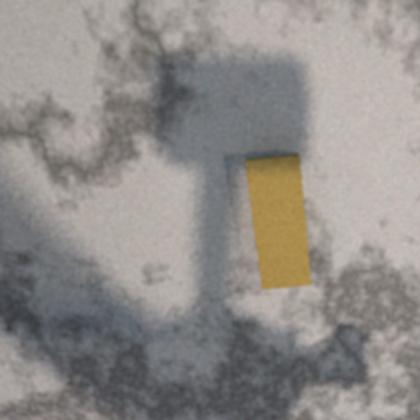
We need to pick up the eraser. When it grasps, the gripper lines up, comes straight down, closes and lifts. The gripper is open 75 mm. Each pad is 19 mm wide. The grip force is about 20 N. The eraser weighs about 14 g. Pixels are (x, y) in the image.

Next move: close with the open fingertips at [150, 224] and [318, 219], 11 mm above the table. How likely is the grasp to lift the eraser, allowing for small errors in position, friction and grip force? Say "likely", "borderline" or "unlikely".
borderline
